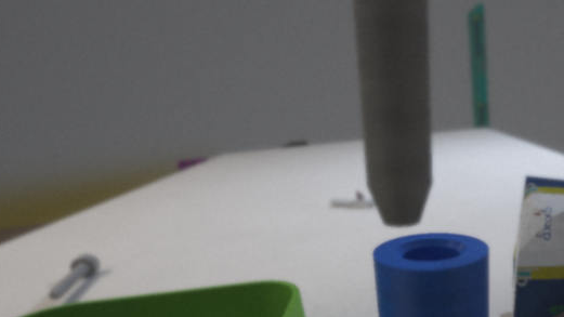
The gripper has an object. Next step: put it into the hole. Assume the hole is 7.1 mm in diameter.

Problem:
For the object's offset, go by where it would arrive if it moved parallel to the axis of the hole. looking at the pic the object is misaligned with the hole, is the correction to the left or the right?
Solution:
to the right

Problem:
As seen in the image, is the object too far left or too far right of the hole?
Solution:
Too far left

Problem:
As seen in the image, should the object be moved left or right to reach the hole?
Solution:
Right

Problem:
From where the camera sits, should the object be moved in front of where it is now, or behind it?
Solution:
behind

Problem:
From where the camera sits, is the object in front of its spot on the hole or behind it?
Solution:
in front
